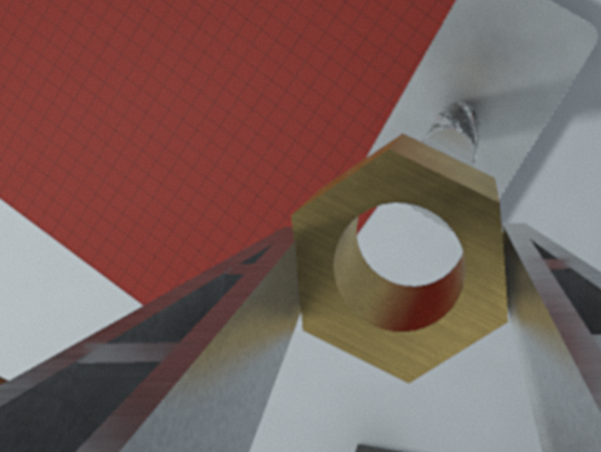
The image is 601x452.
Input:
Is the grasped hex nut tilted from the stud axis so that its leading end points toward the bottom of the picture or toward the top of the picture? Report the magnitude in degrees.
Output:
2 deg down
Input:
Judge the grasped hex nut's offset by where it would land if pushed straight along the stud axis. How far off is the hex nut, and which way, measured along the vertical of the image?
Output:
5 mm toward the top
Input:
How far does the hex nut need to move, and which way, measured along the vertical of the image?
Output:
5 mm toward the bottom
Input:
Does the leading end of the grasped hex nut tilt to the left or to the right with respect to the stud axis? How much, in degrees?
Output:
2 deg left
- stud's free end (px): (446, 155)
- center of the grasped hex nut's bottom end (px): (411, 232)
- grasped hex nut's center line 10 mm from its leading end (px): (404, 251)
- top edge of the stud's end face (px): (446, 129)
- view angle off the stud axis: 14 deg
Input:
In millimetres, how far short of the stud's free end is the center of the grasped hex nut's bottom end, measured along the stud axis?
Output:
Hard to tell when looking along the axis: about 70 to 89 mm. A look from the side would help.
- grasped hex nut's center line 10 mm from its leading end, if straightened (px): (402, 254)
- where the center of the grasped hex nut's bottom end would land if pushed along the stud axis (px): (448, 141)
